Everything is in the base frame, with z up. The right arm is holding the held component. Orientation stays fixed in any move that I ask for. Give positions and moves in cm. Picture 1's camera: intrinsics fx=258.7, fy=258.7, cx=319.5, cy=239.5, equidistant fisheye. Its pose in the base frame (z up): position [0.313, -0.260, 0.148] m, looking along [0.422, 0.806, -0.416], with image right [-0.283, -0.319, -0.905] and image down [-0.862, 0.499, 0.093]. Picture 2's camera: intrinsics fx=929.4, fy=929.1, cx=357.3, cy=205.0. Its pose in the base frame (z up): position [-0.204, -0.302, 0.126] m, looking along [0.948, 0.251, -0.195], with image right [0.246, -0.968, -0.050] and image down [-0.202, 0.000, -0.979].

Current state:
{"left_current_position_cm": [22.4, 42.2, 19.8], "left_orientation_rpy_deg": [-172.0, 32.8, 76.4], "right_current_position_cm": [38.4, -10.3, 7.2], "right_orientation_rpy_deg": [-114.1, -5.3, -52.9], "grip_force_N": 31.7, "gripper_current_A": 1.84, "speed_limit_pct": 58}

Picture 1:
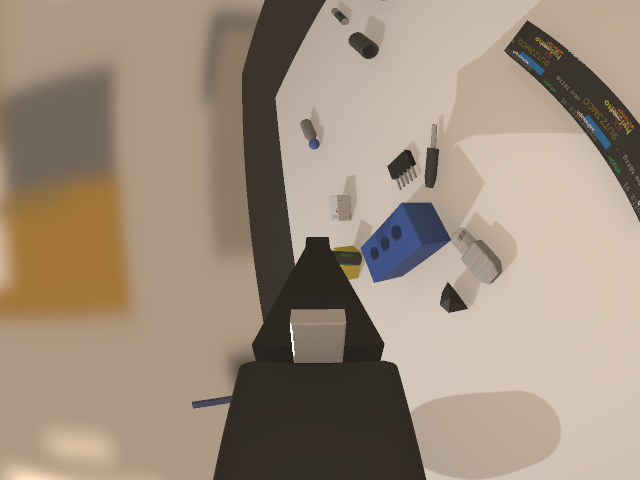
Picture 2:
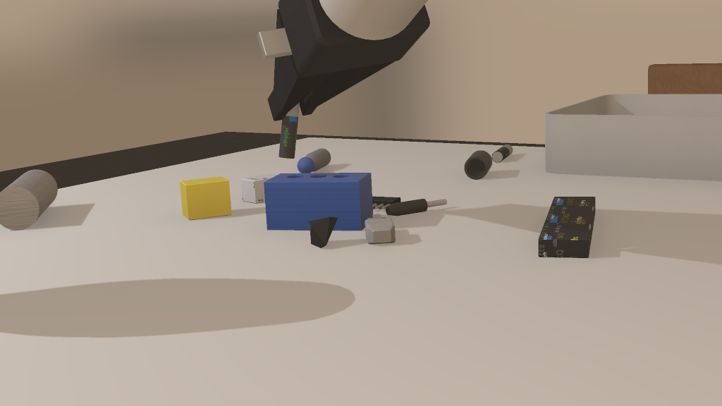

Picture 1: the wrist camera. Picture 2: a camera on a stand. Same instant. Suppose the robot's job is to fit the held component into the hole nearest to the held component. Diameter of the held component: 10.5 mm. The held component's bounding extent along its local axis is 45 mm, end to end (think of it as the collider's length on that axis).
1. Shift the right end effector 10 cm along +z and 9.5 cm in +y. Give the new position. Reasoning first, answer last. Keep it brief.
Now at [38.4, -10.3, 7.2]
Move by [0.0, 9.5, 10.0]
x: 38.4 + 0.0 = 38.4
y: -10.3 + 9.5 = -0.8
z: 7.2 + 10.0 = 17.2
Final answer: [38.4, -0.8, 17.2]
